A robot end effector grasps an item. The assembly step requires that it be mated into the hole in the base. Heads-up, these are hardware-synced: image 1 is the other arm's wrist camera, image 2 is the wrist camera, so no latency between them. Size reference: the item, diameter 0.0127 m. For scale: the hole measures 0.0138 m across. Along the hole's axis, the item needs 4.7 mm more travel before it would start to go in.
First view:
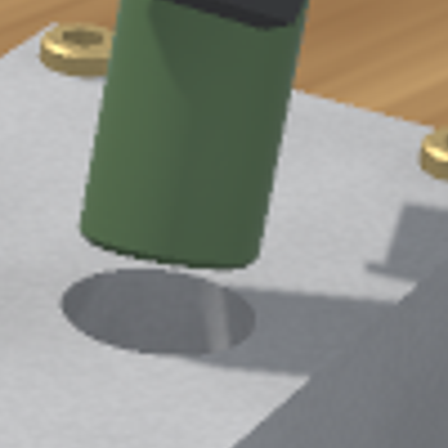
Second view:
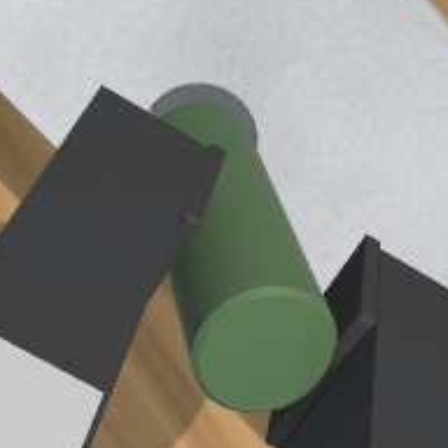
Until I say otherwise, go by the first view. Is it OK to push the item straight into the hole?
No. Swing the item's tail end 2.9° left and 15.8° towards the camera, pivoting on its leading end. Then guide it straight in.

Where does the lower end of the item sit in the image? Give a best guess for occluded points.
x=166, y=251

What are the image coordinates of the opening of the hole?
x=158, y=311

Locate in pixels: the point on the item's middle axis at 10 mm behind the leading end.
x=193, y=109

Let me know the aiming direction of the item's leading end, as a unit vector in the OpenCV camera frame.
[-0.13, 0.94, 0.31]

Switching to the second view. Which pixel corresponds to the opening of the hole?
x=199, y=139

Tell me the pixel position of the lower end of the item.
x=196, y=150

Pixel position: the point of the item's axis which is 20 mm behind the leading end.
x=225, y=234

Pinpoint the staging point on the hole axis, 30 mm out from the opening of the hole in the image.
x=172, y=224

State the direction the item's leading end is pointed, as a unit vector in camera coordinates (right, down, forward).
[-0.32, -0.37, 0.87]

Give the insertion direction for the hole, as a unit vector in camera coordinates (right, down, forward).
[-0.10, -0.22, 0.97]

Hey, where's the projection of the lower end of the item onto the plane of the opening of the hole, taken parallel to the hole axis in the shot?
x=199, y=139

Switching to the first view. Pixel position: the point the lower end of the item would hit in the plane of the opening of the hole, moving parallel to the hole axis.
x=158, y=311
